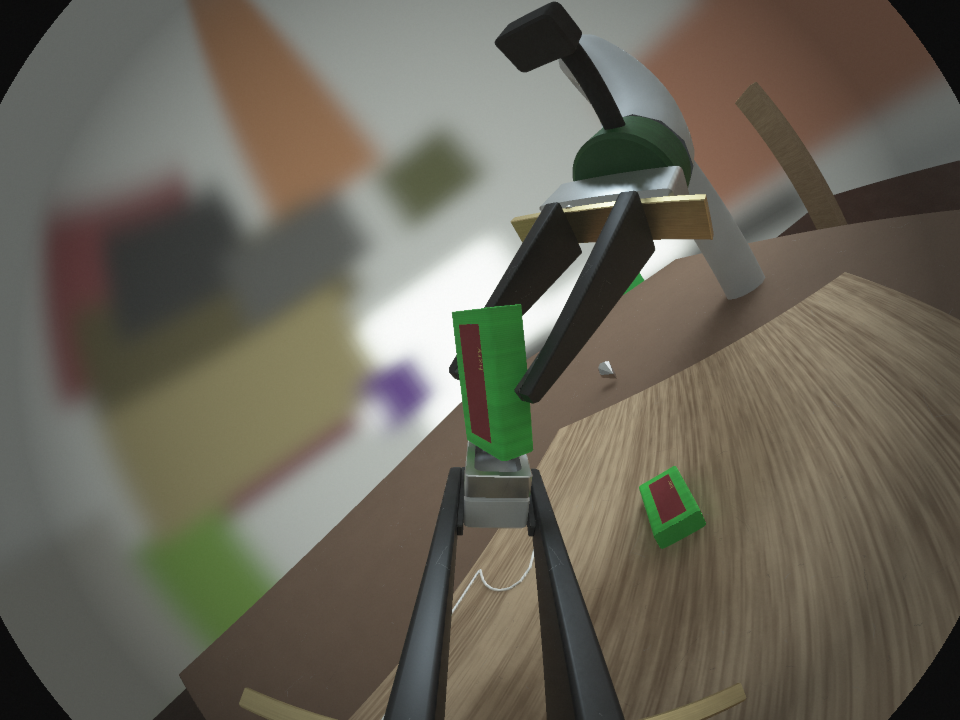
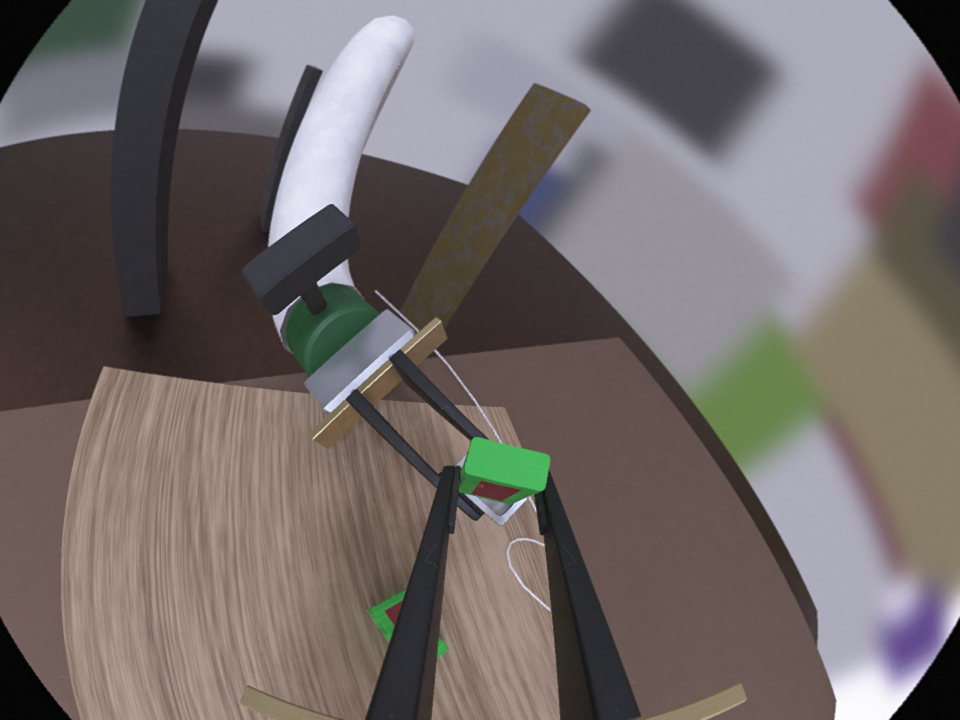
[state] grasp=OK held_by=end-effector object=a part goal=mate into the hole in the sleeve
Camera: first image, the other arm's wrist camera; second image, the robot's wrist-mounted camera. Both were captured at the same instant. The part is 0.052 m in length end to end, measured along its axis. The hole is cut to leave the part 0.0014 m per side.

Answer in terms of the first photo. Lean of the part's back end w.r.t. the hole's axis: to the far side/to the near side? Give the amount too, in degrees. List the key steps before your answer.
If it were straight, the part would be seen about 66° from end-on
It's seen about 67° from end-on
Its back end leans 67 - 66 = 1° to the far side, so its tip points to the near side
Final answer: far side, 1 degree
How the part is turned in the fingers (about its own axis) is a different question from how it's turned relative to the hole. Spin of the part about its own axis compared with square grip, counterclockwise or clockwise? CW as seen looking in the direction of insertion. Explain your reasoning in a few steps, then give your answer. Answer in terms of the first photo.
Across its tip, its midline runs from (482, 449) to (513, 439)
Square in the fingers, that would run from (484, 450) to (510, 438)
So it's rolled about 12° clockwise
Final answer: clockwise
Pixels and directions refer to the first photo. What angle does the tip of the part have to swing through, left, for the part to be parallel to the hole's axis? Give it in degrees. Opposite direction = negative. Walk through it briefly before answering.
Tip at (498, 444)
50 mm back along its center line: (484, 313)
If it were straight, that would be at (503, 313)
The difference has a component of 19.5 px left
At about 2.81 px/mm, that's 19.5 / 2.81 = 6.9 mm
Its back end leans asin(6.9 / 50) = 8° that way, so its tip points right
Final answer: 8
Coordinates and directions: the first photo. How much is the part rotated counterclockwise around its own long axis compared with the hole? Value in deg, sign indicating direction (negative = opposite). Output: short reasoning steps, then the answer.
Across its tip, its midline runs from (482, 449) to (513, 439)
Matched to the hole, that would run from (480, 446) to (516, 442)
So it's rolled about 29° counterclockwise
Final answer: 29
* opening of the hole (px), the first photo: (496, 452)
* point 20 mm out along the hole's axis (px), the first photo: (499, 403)
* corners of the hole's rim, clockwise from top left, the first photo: (475, 435), (514, 436), (522, 471), (474, 471)
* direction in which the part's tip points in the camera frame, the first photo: [0.11, 0.98, 0.15]
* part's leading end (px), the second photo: (487, 485)
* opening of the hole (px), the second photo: (488, 485)
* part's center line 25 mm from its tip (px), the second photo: (496, 477)
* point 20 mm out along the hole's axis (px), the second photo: (489, 482)
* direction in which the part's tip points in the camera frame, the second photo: [-0.12, 0.49, 0.87]
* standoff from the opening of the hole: 3.1 mm
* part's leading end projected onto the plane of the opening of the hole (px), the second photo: (487, 485)
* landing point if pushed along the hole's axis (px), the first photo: (497, 452)
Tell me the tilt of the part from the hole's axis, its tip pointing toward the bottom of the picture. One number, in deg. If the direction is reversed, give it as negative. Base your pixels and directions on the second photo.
5
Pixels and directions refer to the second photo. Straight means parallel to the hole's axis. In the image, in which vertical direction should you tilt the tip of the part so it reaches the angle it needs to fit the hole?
Up
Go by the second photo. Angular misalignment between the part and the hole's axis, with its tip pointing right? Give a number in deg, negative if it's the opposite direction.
-6
